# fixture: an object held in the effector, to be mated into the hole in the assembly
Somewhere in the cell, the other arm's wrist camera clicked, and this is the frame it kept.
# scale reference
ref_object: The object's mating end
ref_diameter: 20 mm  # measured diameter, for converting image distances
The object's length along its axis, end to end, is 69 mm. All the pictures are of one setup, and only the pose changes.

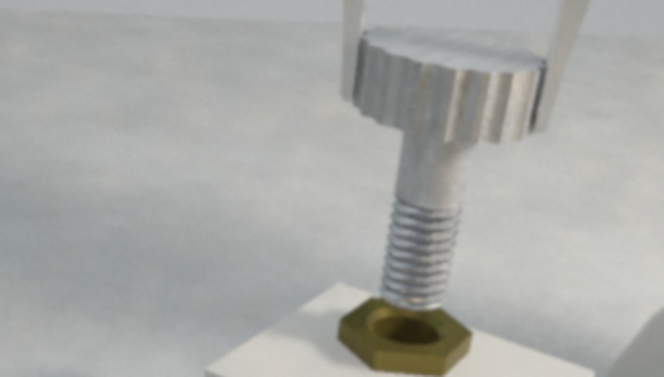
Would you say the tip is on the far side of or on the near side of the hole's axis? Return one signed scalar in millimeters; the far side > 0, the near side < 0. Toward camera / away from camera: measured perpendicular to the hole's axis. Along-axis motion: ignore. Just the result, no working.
0.0
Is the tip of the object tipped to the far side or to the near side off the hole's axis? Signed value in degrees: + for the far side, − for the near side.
0
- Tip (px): [411, 296]

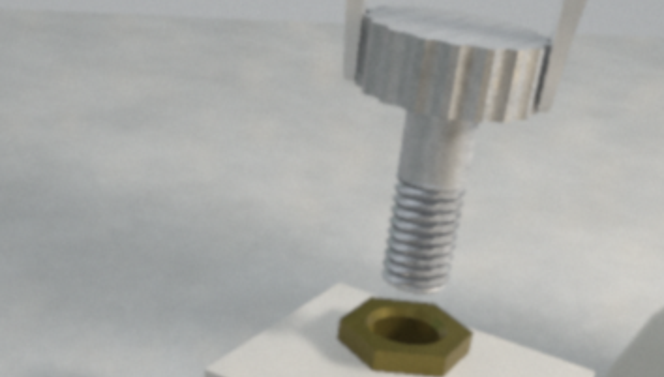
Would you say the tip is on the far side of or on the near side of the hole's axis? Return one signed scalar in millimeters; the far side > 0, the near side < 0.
0.0
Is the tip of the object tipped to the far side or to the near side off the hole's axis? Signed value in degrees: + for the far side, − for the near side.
0
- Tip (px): [414, 280]

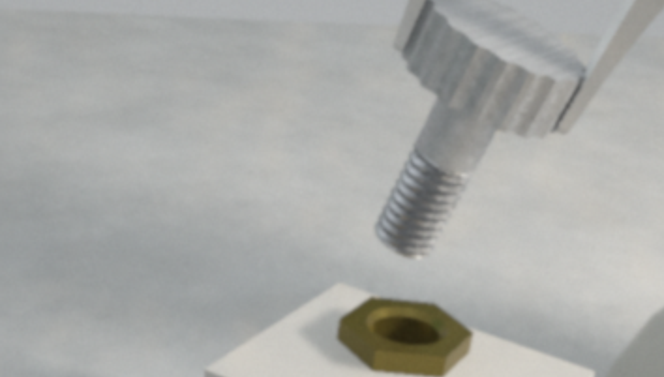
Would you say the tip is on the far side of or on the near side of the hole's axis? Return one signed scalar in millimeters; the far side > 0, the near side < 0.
26.4
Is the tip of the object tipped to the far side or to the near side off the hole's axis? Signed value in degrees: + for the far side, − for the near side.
7
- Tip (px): [402, 240]

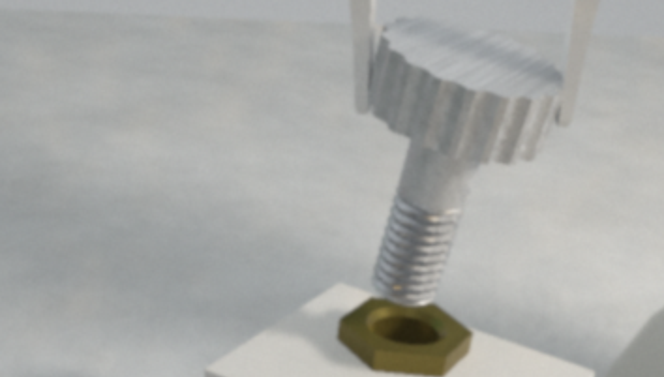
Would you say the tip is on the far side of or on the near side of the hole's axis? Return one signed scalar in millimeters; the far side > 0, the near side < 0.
1.9
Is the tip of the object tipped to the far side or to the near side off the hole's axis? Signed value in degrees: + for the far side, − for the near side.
7
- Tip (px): [402, 288]
